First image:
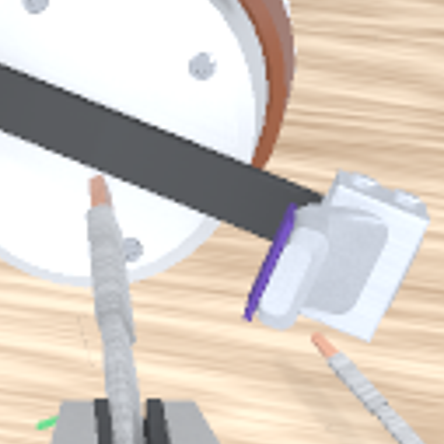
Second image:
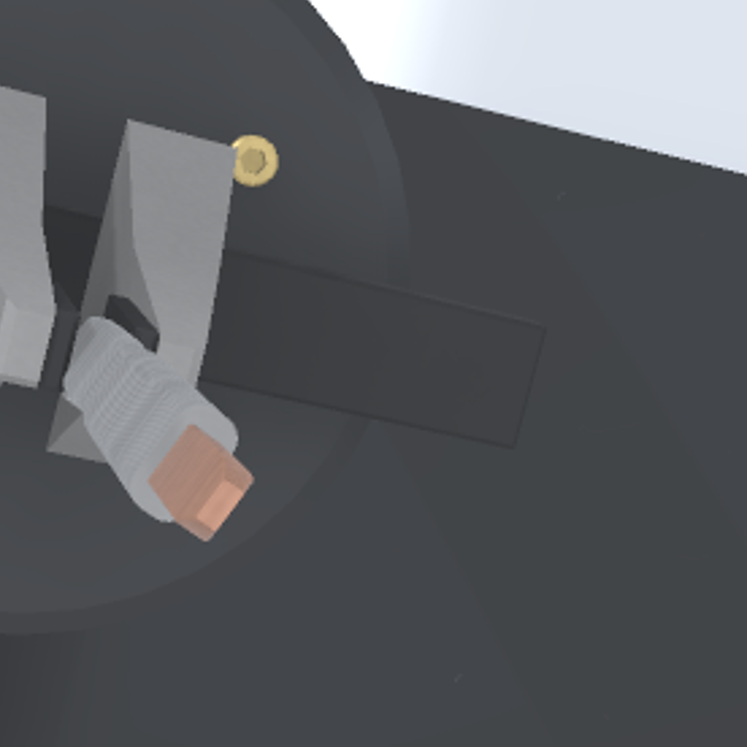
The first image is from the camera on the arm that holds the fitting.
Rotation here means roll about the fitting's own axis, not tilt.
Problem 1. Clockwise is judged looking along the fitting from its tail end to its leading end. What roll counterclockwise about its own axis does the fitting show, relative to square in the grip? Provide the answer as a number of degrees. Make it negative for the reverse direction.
23

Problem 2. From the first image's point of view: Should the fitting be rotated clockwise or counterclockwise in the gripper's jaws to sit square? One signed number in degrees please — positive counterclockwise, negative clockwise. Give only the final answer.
-23

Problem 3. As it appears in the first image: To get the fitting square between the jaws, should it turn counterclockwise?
No

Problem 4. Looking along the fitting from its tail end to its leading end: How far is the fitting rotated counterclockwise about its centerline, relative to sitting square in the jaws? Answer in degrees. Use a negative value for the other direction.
23
